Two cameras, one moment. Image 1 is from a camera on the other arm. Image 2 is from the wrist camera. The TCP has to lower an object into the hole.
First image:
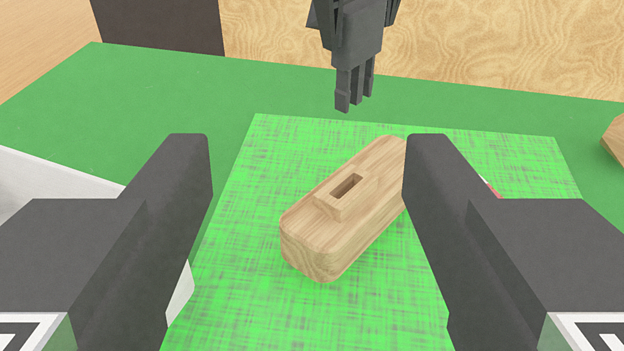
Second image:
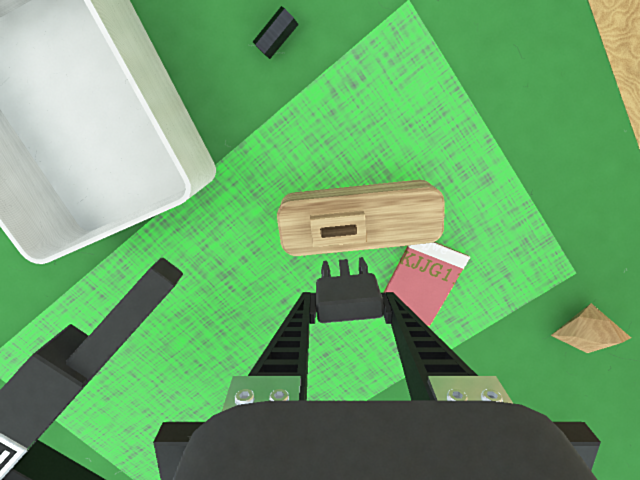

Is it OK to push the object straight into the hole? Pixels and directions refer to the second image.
Yes. It's lined up and straight, so push it straight in.

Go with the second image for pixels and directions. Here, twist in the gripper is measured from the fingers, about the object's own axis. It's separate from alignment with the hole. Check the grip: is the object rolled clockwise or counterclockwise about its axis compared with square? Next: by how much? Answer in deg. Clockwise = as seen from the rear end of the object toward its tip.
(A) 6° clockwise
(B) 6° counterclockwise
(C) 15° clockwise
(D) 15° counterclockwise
B
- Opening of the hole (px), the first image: [346, 185]
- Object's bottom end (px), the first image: [353, 102]
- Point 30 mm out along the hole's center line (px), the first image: [350, 137]
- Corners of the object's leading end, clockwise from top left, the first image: [334, 108], [360, 91], [371, 95], [345, 113]
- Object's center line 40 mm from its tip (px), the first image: [360, 10]
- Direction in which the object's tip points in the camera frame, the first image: [0.00, 0.76, 0.65]
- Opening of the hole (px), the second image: [338, 231]
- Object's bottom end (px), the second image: [343, 264]
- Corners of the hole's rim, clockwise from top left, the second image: [320, 227], [356, 224], [357, 234], [321, 238]
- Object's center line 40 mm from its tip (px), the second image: [349, 308]
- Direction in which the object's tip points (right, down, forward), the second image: [0.00, -0.34, 0.94]
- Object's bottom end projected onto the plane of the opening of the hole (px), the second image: [338, 231]
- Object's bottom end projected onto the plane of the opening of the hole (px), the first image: [346, 185]

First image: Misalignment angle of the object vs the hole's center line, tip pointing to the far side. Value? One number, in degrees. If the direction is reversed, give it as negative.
0
